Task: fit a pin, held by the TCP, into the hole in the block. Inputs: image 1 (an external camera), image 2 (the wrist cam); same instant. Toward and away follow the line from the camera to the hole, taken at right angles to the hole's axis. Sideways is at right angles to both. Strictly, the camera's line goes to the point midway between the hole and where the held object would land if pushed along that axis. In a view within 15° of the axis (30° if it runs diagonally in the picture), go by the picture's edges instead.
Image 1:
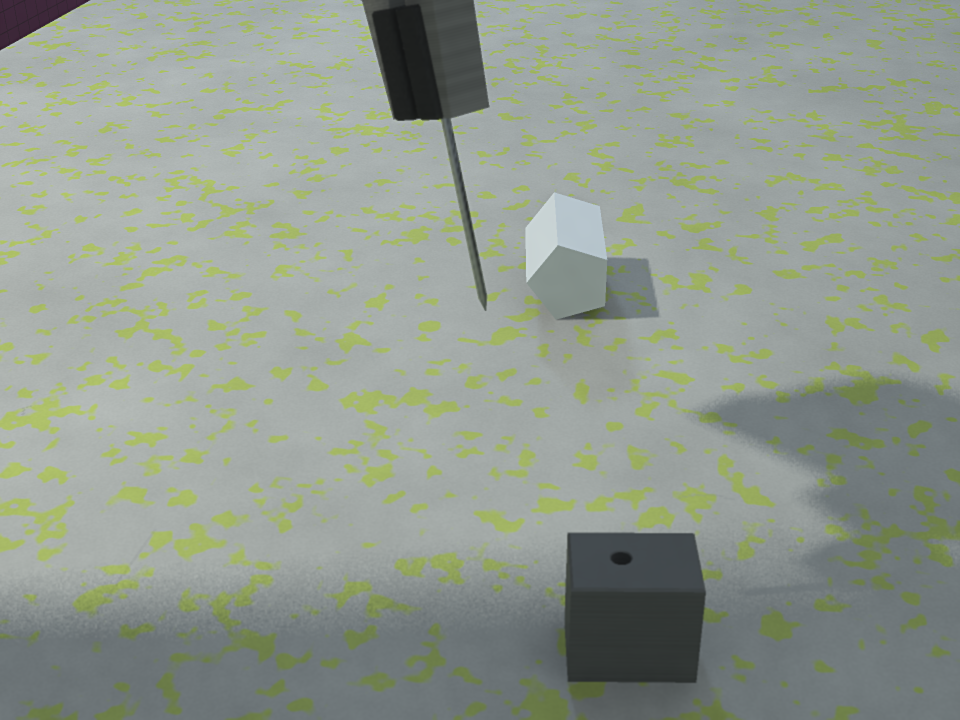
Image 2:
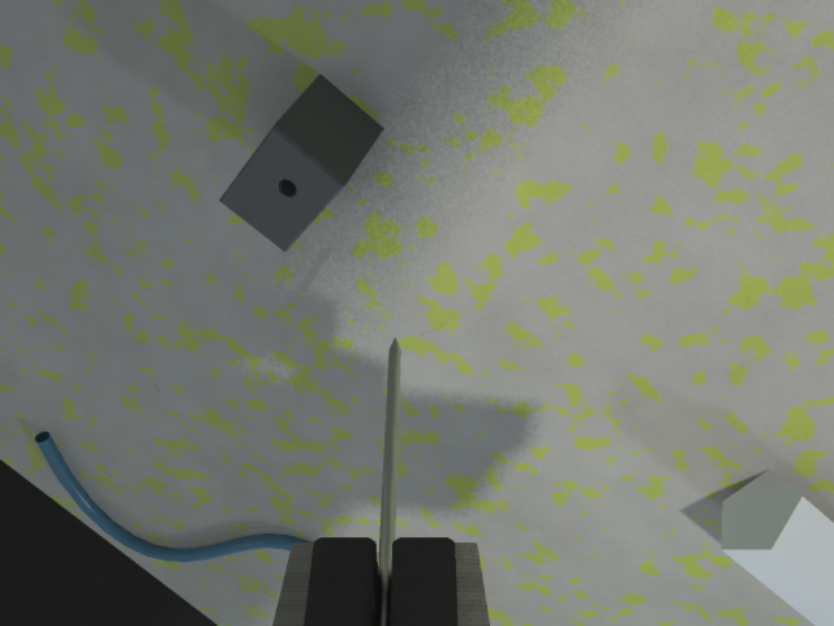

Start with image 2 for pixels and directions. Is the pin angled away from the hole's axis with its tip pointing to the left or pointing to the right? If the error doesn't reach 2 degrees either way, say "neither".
Left
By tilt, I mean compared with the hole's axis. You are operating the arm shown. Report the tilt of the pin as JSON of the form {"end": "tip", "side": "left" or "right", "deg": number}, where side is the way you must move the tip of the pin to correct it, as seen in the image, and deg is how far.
{"end": "tip", "side": "right", "deg": 14}
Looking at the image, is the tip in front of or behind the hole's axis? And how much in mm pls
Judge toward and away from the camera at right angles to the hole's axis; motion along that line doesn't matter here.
In front, 23.2 mm
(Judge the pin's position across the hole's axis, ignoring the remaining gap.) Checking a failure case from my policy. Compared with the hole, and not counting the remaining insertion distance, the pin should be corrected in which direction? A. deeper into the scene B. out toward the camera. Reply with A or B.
A
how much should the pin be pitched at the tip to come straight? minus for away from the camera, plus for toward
+9°
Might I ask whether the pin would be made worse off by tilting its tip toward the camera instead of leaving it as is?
No
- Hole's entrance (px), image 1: (621, 557)
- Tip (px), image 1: (485, 310)
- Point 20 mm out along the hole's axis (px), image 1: (626, 477)
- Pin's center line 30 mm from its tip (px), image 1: (455, 166)
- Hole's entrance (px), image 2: (286, 188)
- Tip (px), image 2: (395, 338)
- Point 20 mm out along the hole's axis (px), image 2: (244, 243)
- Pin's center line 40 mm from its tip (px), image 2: (386, 563)
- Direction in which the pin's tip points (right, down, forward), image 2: [0.00, -0.65, 0.76]
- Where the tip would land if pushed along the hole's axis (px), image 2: (463, 196)
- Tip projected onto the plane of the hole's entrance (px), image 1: (486, 478)
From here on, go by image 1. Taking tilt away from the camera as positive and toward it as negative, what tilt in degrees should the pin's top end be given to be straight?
-12°
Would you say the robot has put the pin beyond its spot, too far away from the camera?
Yes
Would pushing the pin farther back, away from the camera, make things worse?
Yes
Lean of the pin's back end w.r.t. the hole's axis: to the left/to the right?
Left
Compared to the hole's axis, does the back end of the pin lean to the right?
No
